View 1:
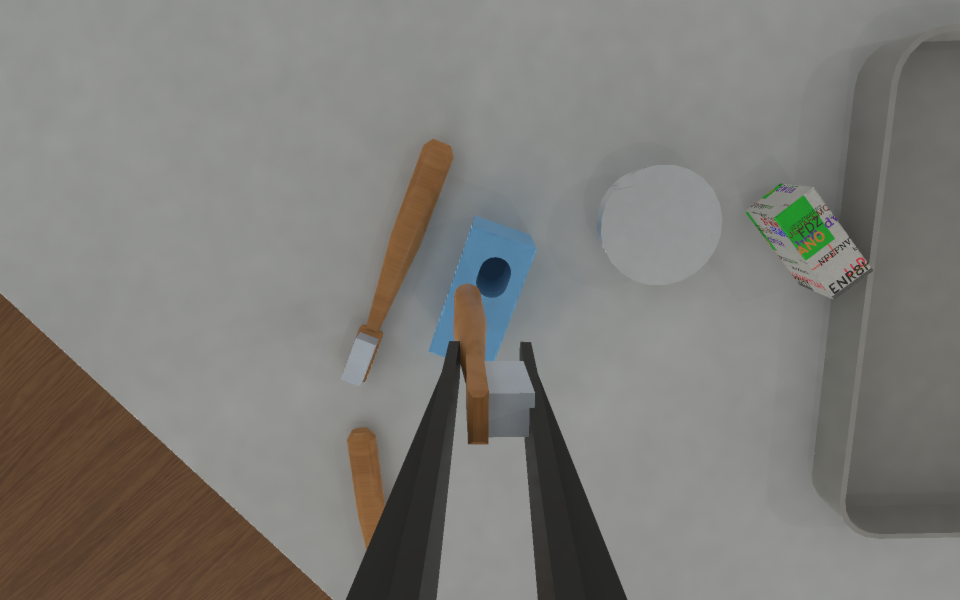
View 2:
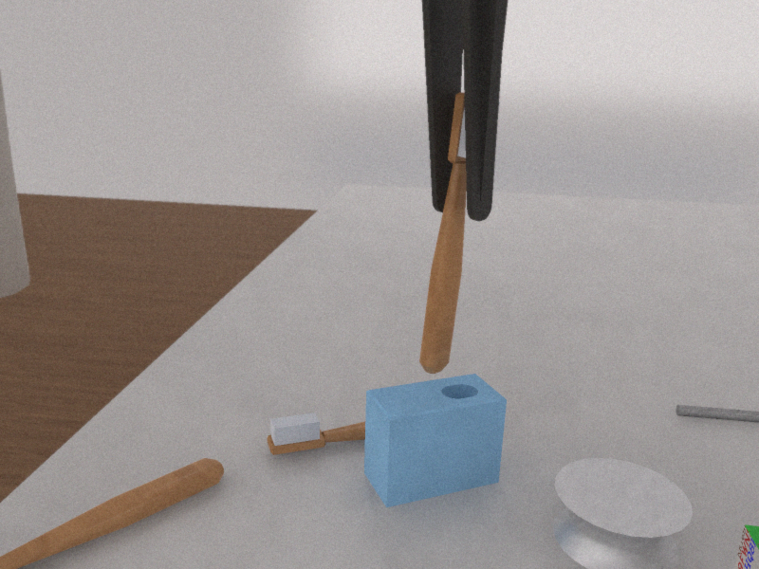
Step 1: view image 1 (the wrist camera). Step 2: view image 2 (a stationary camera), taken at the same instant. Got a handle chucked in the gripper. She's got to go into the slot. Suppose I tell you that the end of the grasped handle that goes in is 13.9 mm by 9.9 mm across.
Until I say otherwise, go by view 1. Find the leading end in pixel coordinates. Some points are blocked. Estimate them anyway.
[467, 299]
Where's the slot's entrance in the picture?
[493, 277]
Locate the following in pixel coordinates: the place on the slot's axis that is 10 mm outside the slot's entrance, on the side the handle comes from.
[493, 283]
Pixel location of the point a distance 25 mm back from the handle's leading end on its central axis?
[468, 314]
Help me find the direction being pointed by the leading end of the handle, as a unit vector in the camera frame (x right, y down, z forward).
[-0.05, -0.20, 0.98]
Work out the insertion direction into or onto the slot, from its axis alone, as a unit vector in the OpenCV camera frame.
[0.01, -0.24, 0.97]
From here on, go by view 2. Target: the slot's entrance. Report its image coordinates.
[459, 391]
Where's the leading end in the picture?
[433, 369]
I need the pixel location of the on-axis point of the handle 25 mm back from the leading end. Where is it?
[440, 315]
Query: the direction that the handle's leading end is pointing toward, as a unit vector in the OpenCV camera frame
[-0.09, 0.94, 0.32]
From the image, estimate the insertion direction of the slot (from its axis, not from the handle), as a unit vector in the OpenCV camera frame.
[-0.03, 0.95, 0.31]
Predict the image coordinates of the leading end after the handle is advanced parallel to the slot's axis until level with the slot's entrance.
[432, 387]
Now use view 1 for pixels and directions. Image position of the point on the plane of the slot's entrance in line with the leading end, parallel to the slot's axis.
[468, 294]
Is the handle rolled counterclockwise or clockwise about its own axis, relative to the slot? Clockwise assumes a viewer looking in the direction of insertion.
Counterclockwise
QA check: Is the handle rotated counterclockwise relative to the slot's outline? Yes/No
Yes
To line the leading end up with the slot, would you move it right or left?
Right
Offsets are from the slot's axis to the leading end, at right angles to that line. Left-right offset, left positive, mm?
9.8 mm
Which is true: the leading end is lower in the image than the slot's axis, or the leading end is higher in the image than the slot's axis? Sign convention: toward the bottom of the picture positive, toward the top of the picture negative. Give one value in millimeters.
+6.8
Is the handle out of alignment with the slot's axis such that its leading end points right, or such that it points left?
Left
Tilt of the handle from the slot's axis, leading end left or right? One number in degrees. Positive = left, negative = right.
+3
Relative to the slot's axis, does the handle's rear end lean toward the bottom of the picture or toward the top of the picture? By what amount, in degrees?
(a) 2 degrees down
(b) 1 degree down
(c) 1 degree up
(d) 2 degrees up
d
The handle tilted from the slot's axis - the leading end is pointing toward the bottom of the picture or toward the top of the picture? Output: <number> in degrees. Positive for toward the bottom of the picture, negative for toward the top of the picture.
+2
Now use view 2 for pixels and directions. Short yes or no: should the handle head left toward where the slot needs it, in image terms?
No
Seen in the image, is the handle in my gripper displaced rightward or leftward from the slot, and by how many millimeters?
Leftward, 11.9 mm
